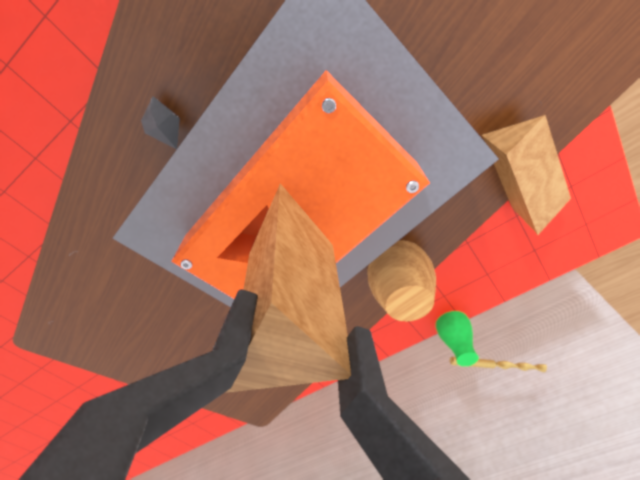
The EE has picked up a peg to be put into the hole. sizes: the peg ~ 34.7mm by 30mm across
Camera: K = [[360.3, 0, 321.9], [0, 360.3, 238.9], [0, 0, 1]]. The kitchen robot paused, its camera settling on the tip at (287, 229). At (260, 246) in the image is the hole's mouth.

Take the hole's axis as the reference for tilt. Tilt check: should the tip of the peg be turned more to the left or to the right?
right

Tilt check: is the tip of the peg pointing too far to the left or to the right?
left

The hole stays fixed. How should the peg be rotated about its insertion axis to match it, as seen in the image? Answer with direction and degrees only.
clockwise 17.8 degrees

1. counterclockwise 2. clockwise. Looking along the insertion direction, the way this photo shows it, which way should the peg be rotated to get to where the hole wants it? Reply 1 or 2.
2

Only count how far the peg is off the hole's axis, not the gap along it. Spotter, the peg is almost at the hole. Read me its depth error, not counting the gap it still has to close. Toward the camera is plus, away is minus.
+17.0 mm

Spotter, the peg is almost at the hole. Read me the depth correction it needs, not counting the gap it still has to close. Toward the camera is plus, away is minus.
-17.0 mm

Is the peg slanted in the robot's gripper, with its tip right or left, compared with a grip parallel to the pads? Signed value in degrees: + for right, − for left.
-2.2

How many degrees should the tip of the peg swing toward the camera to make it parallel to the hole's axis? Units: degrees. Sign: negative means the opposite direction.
+0.9
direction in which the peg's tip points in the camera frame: [-0.07, -0.55, 0.83]
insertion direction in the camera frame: [-0.02, -0.55, 0.83]
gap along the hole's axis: 9.4 mm
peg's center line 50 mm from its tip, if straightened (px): (277, 323)
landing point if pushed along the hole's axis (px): (289, 217)
